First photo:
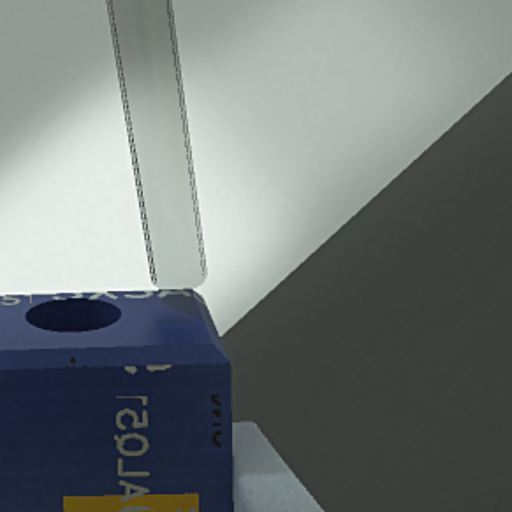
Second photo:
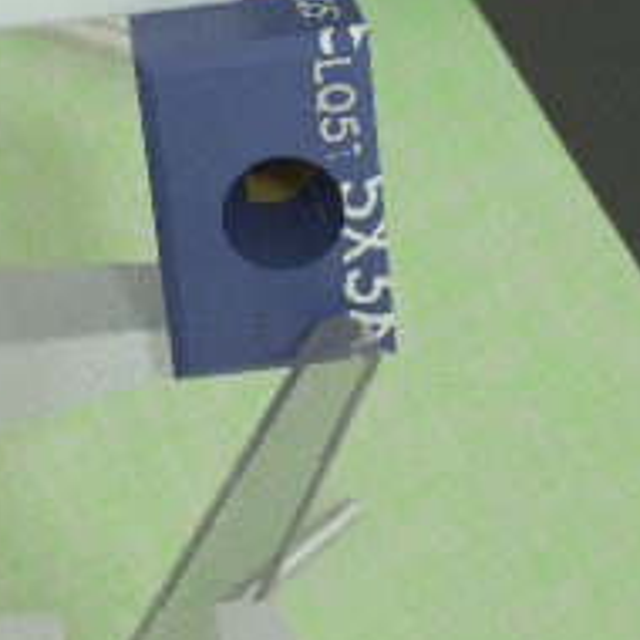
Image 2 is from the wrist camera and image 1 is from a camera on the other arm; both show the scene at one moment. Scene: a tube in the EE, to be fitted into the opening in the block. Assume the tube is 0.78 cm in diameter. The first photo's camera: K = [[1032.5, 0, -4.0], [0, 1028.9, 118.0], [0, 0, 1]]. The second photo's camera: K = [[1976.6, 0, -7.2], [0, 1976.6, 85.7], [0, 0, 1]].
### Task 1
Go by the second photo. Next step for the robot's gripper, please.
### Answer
Swing the tube's back end 16 degrees right and 11 degrees away from the camera, pivoting on its tip. Move the tube 2 mm left and 15 mm toward the camera. Then push it straight in.
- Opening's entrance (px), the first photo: (73, 314)
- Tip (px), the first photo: (178, 275)
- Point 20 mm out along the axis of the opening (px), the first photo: (66, 171)
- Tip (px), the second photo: (345, 350)
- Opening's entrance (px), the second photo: (283, 214)
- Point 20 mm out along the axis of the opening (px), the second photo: (306, 294)
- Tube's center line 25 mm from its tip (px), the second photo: (295, 442)
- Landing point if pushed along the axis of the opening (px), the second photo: (340, 335)
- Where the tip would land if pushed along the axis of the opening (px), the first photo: (179, 298)
